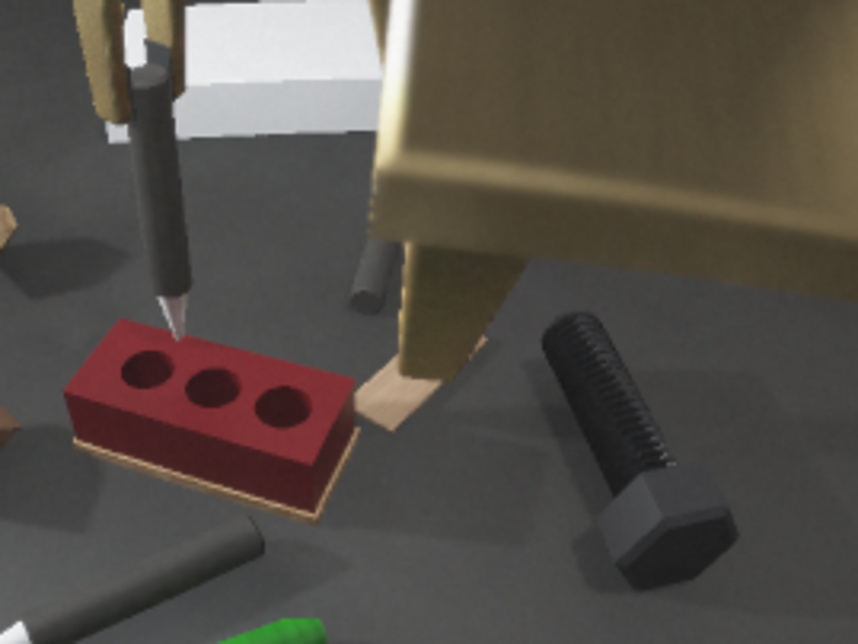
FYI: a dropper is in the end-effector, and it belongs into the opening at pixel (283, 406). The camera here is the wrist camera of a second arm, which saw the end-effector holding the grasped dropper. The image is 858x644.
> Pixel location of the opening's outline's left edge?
[254, 410]

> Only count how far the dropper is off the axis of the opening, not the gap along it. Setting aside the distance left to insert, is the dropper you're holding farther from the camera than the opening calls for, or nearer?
Farther

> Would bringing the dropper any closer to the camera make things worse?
No

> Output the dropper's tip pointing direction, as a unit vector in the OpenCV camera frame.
[-0.03, 0.72, 0.69]

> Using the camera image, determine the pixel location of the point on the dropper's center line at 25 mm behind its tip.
[169, 268]

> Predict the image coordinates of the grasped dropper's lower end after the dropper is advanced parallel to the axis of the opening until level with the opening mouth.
[179, 341]

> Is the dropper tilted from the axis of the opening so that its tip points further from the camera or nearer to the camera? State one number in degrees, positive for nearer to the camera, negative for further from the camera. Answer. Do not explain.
0

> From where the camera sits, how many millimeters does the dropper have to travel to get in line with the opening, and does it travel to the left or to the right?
26.1 mm, to the right

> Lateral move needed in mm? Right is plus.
26.1 mm

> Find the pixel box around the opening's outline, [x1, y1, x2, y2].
[254, 386, 312, 428]

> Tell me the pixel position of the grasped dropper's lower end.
[179, 338]

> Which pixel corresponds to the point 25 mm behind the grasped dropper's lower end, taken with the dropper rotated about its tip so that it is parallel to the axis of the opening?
[168, 269]

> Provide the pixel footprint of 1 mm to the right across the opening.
3.8
